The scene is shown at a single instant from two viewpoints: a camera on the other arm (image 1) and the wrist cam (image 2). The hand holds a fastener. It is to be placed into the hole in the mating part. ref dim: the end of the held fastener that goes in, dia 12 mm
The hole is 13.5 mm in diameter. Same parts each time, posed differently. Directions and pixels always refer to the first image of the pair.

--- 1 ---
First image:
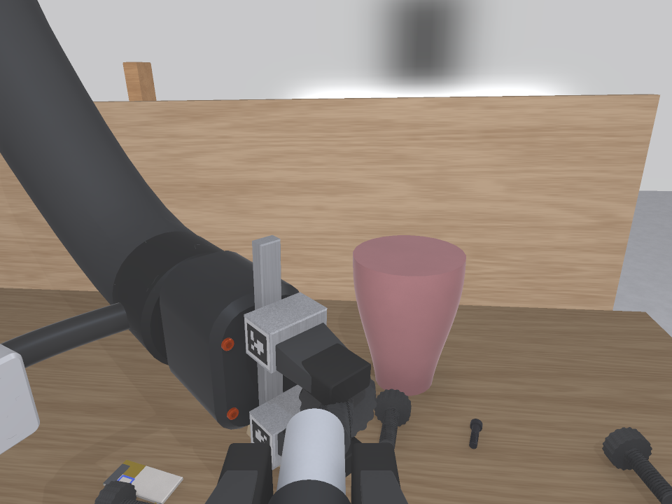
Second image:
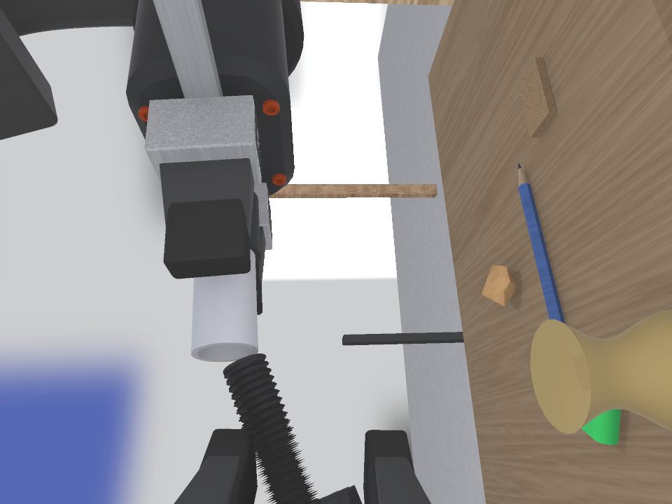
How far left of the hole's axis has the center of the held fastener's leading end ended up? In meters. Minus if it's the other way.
-0.0045
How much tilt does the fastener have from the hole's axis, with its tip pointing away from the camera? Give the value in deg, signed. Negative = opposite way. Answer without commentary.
-18
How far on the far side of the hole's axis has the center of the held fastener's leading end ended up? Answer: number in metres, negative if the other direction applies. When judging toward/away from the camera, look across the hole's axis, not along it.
0.0039
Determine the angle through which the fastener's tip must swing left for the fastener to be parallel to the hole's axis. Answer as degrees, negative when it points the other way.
-4
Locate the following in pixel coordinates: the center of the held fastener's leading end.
(330, 441)
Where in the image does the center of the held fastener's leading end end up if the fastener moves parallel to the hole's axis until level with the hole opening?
(330, 445)
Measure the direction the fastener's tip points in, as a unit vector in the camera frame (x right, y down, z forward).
[-0.06, -0.01, -1.00]

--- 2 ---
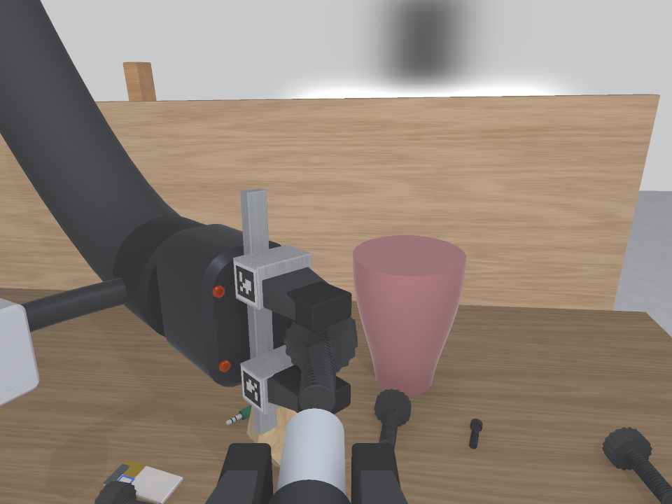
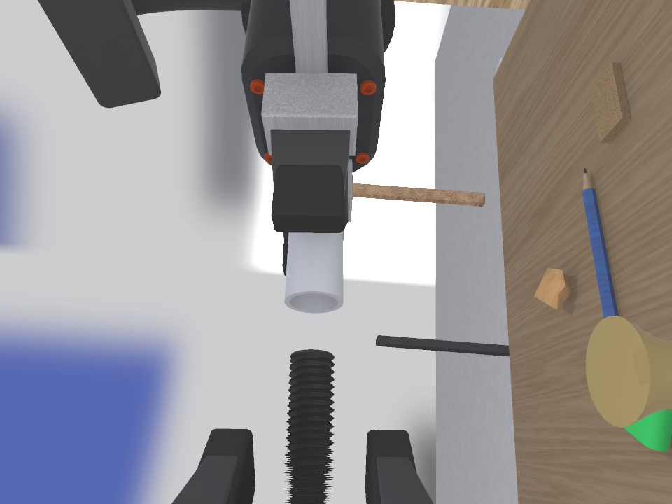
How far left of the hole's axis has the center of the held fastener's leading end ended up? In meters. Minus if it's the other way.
0.0000
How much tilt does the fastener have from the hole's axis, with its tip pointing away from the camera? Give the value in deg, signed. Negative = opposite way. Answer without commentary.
0
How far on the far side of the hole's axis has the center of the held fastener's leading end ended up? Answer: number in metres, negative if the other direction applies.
0.0000
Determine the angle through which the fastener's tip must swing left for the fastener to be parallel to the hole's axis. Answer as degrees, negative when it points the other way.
0
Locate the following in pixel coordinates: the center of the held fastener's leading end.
(317, 401)
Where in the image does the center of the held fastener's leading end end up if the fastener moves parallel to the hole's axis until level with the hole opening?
(315, 433)
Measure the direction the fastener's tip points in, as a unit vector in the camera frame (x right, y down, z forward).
[0.00, 0.30, -0.95]

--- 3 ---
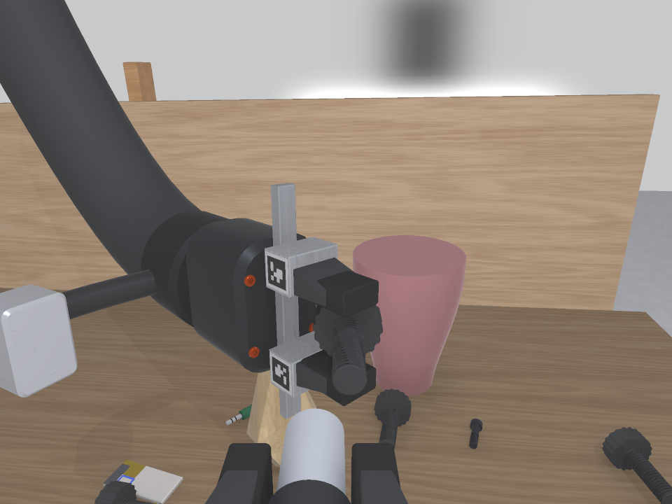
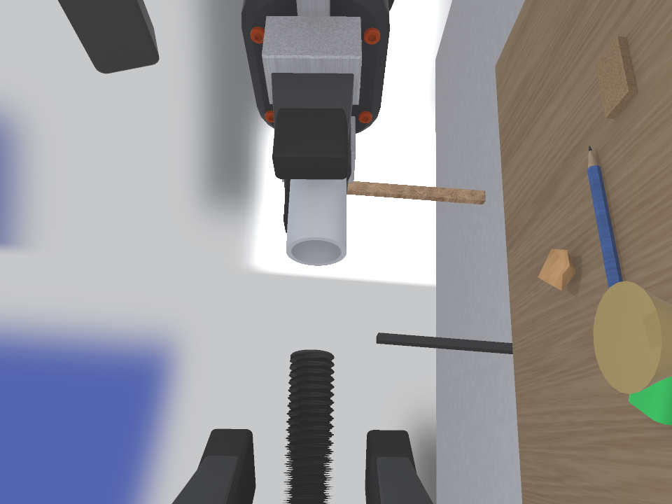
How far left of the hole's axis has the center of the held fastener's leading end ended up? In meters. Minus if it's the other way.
-0.0105
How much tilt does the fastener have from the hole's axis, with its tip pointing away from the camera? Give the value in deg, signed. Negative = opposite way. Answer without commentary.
0
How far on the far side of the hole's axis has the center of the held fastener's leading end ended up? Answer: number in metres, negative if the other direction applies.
-0.0008
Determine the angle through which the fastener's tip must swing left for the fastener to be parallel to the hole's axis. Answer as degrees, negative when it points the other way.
0
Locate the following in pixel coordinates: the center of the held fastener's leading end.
(349, 380)
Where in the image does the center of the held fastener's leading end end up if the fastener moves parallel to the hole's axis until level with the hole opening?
(352, 431)
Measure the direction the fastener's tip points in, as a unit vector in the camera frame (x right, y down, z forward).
[-0.01, 0.30, -0.95]

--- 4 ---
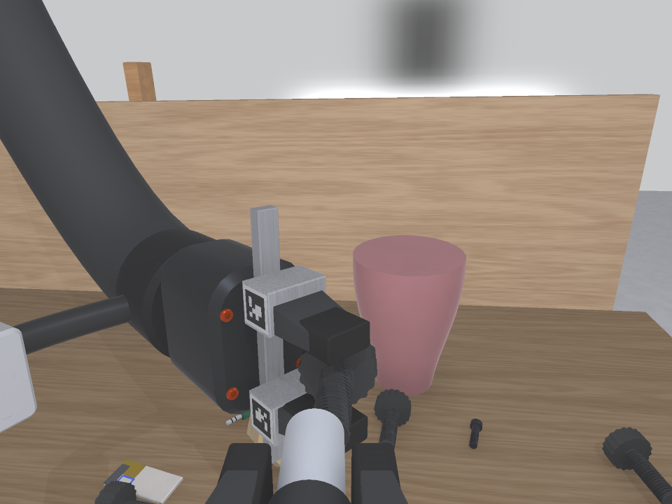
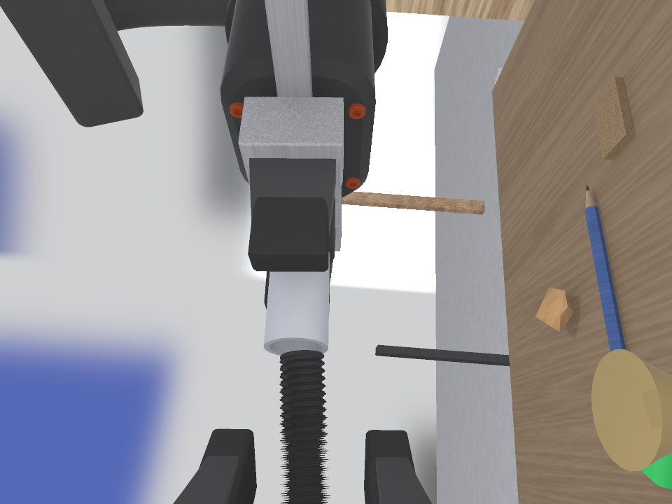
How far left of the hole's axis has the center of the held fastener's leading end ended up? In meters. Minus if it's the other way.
-0.0042
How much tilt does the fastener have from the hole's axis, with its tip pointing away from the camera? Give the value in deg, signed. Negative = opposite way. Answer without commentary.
-3
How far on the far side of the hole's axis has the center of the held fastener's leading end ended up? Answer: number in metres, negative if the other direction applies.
0.0011
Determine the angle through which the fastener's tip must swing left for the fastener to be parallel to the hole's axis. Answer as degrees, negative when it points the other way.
-4
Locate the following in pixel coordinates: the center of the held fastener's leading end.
(329, 435)
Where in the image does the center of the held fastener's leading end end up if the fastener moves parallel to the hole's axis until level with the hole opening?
(329, 437)
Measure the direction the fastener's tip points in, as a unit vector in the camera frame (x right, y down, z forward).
[-0.06, 0.24, -0.97]
